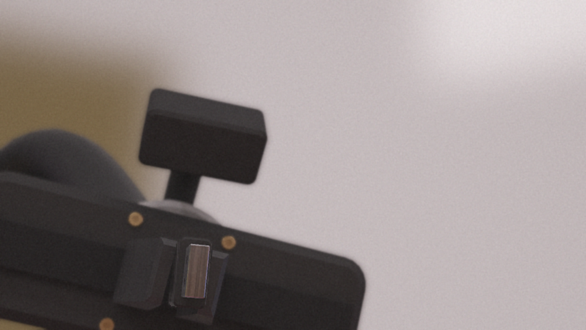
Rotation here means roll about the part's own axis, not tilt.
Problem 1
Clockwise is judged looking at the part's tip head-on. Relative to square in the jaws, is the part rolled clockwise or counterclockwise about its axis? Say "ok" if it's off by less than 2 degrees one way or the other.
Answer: Counterclockwise

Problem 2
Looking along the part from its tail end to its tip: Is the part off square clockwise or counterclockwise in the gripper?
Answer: Clockwise
